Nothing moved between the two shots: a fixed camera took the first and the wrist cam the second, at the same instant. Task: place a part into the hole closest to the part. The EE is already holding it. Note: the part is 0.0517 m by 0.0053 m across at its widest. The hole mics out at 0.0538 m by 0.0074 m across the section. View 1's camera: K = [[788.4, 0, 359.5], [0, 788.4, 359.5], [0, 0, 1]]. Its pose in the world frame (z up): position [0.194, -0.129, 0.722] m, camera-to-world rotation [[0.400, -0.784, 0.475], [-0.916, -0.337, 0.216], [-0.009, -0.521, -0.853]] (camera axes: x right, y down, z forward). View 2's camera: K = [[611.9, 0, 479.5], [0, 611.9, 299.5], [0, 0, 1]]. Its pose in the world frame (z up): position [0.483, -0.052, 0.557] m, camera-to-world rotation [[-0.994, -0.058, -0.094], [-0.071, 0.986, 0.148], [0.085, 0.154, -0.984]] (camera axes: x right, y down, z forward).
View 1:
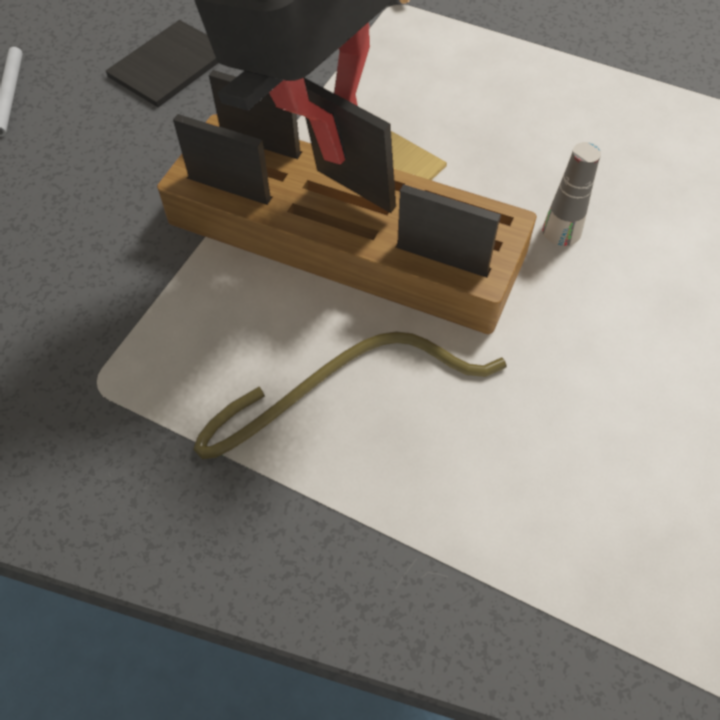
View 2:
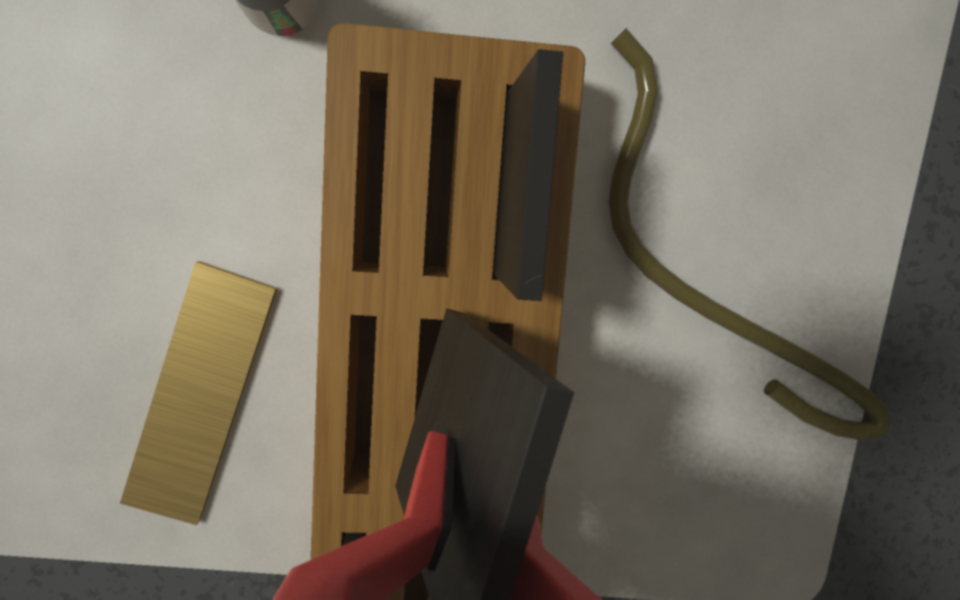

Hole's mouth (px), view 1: [346, 197]
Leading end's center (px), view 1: [356, 188]
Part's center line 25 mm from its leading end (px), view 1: [352, 162]
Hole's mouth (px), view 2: [427, 409]
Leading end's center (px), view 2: [429, 399]
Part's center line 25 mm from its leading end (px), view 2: [449, 432]
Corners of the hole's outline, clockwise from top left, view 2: [420, 318], [446, 319], [434, 496], [409, 495]
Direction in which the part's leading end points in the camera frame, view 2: [-0.27, -0.16, 0.95]
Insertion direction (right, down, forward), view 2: [-0.08, -0.15, 0.98]
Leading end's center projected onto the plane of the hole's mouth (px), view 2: [429, 389]
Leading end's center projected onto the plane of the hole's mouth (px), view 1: [356, 200]

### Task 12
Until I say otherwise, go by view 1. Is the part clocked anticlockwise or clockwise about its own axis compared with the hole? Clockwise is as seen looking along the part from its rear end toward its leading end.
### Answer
Clockwise

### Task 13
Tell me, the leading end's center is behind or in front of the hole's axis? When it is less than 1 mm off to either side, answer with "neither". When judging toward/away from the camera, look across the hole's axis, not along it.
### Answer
In front

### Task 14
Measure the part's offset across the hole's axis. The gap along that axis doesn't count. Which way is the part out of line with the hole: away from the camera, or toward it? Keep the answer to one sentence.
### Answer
It is out of line toward the camera.

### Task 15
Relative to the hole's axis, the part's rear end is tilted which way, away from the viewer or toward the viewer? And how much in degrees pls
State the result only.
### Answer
Toward, 10 deg

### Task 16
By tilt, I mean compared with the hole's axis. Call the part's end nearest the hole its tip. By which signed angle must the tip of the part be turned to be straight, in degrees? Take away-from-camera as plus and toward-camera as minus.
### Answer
-10°

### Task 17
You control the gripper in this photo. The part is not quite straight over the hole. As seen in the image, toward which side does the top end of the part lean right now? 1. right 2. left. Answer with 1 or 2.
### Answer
2

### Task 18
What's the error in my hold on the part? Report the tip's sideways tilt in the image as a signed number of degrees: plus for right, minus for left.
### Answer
4°

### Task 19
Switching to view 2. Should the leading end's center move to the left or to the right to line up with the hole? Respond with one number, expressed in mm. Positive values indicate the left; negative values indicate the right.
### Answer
+0.5
